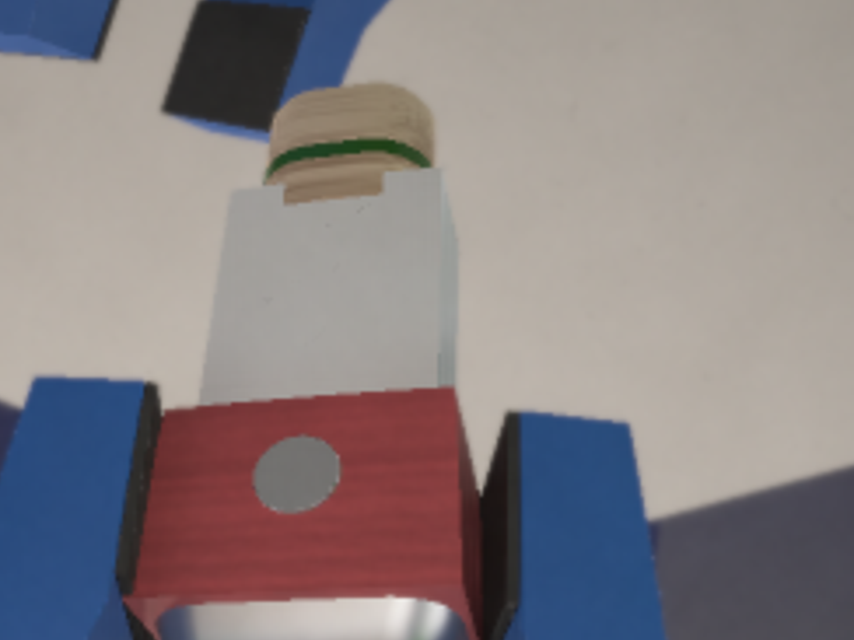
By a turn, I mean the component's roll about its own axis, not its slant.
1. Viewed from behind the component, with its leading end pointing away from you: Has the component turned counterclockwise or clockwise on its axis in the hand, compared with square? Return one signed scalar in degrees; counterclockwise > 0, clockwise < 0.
15
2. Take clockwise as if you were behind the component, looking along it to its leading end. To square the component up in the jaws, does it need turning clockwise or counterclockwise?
clockwise
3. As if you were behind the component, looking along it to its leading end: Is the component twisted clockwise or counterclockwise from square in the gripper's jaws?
counterclockwise
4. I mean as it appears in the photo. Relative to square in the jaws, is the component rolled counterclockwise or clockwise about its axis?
counterclockwise
